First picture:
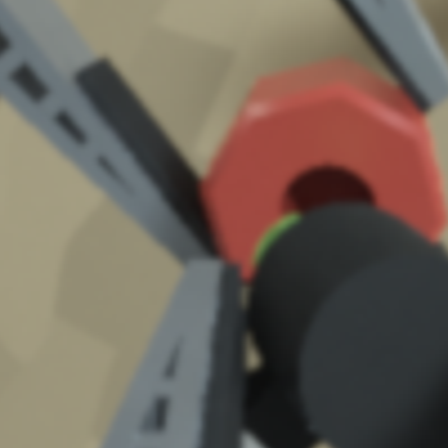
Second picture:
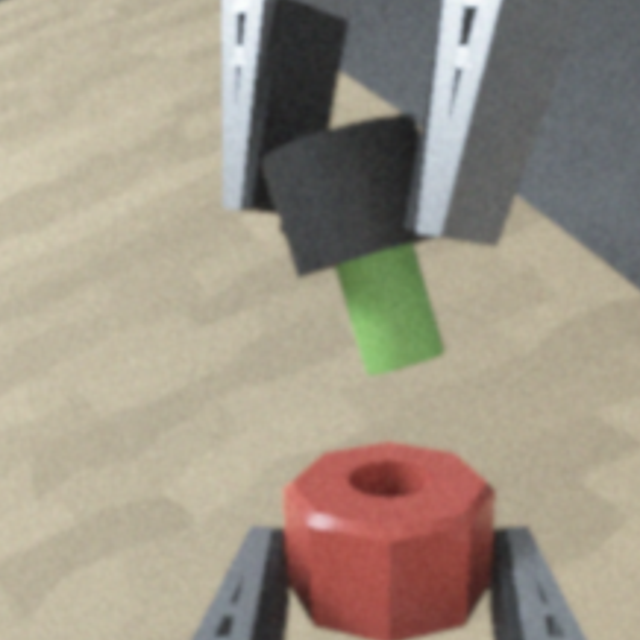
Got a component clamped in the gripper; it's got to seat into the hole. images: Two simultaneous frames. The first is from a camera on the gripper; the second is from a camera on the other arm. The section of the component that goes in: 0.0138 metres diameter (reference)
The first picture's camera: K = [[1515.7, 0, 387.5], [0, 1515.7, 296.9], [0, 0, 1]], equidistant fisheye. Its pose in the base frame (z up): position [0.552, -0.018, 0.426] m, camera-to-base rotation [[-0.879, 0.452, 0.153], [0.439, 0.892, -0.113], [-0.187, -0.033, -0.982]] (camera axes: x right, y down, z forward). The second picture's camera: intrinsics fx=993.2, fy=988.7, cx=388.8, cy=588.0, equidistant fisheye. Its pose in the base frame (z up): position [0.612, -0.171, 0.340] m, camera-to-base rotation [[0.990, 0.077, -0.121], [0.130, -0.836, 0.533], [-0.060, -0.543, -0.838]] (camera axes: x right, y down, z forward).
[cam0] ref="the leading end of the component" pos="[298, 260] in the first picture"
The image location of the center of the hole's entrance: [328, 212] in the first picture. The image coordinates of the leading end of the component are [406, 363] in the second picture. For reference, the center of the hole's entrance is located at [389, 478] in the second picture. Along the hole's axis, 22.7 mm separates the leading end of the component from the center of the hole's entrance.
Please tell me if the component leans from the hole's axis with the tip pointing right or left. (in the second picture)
Right

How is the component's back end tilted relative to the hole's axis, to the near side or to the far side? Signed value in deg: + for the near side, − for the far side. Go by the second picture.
-14

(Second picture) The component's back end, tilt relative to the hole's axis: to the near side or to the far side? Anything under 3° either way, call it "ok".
Far side

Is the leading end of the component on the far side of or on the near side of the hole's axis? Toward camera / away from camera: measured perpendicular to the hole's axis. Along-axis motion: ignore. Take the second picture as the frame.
Near side

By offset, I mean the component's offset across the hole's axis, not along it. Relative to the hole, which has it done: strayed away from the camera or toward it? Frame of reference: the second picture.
toward

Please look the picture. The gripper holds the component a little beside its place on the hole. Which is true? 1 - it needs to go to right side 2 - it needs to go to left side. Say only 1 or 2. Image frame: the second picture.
2

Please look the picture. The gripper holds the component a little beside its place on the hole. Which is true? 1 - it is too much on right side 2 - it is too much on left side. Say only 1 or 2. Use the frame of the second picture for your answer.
1
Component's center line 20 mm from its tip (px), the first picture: [350, 310]
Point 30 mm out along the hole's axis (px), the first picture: [323, 277]
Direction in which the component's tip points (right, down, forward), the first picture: [-0.38, -0.34, 0.86]
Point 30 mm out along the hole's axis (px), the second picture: [389, 319]
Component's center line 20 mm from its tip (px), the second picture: [372, 250]
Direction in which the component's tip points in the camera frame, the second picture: [0.28, 0.91, 0.30]
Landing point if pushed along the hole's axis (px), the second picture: [405, 483]
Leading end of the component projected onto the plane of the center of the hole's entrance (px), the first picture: [305, 212]
